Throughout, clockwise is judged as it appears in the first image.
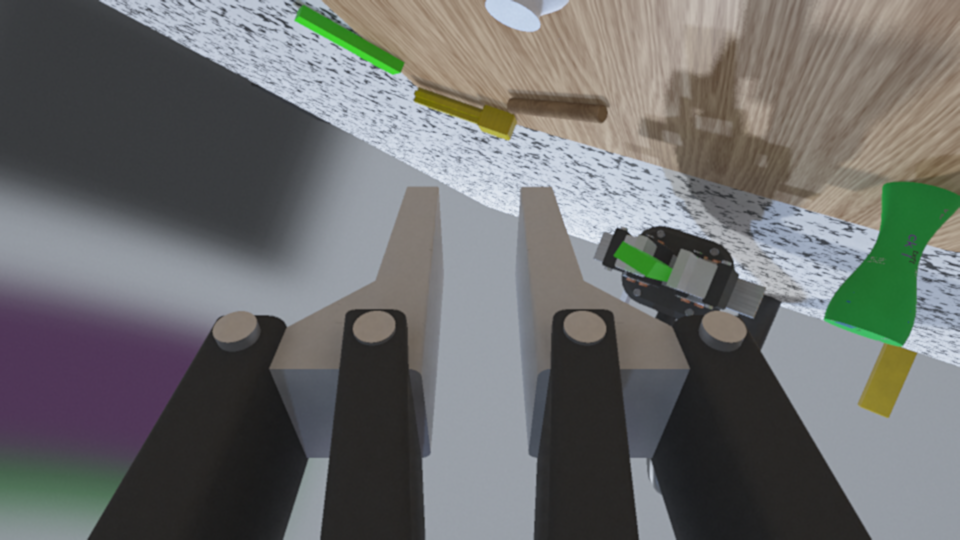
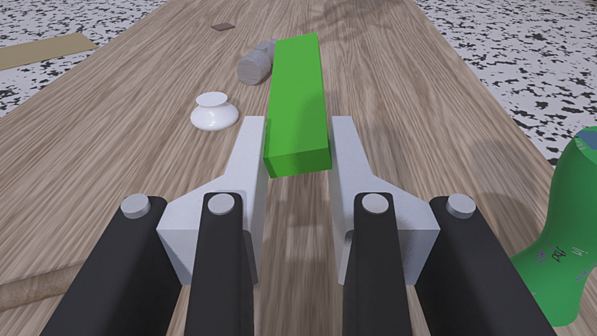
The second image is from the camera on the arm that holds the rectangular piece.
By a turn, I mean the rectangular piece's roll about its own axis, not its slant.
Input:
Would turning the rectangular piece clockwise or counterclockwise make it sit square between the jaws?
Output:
Counterclockwise
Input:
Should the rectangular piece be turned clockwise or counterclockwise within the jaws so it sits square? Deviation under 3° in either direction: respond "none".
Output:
Counterclockwise
